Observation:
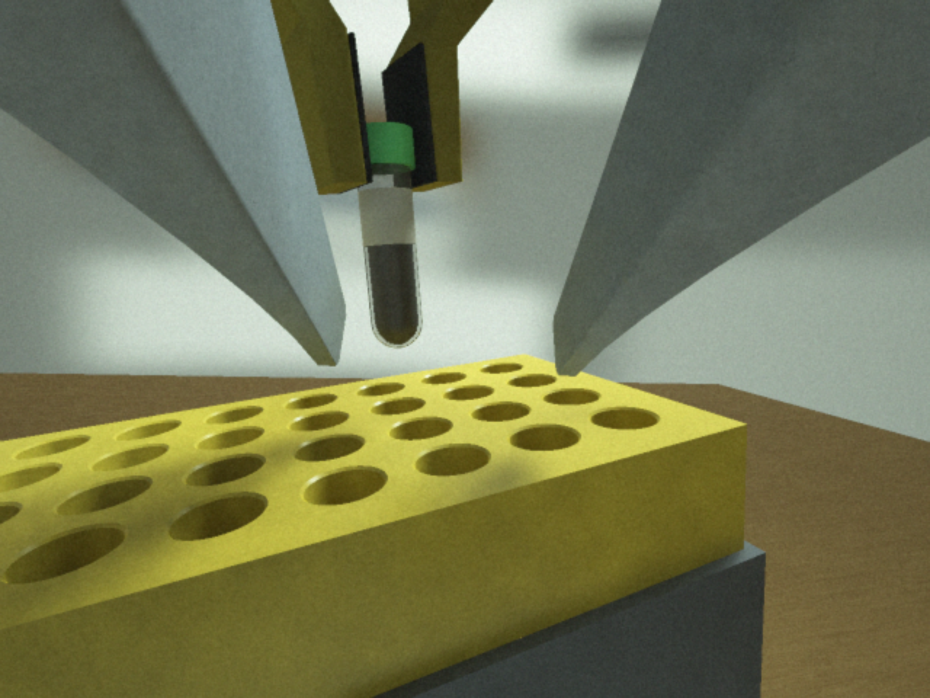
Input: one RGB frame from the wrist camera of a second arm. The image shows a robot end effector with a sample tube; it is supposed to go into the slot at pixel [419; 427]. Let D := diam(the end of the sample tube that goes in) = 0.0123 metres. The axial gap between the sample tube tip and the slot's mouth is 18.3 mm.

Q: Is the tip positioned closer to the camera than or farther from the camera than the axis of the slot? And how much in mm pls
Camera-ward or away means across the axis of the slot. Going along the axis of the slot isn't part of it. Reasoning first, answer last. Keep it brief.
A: Tip at (399, 347), slot at (419, 427)
Gap along the axis ≈ 18.3 mm
Pushed straight in, it lands at (406, 419)
Its miss has a component of 9.7 px farther from the camera
Scale that way ≈ 1.33 px/mm
Offset = 9.7 / 1.33 = 7.3 mm
=> Farther, 7.3 mm
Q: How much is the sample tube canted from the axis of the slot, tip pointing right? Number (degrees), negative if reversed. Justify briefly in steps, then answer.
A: Tip at (399, 347)
30 mm back along its center line: (387, 220)
If it were straight, that would be at (385, 220)
The difference has a component of 1.8 px right
At about 4.35 px/mm, that's 1.8 / 4.35 = 0.4 mm
Its rear end leans asin(0.4 / 30) = 1° that way, so its tip points left
=> -1
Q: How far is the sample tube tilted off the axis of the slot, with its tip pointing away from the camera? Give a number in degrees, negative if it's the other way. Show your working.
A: If it were straight, the sample tube would be seen about 80° from end-on
It's seen about 81° from end-on
Its rear end leans 81 - 80 = 1° farther from the camera, so its tip points closer to the camera
=> -1
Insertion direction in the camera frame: [0.08, 0.98, 0.19]
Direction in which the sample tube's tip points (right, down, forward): [0.07, 0.98, 0.17]
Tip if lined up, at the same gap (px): (412, 351)
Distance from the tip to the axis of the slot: 7.8 mm
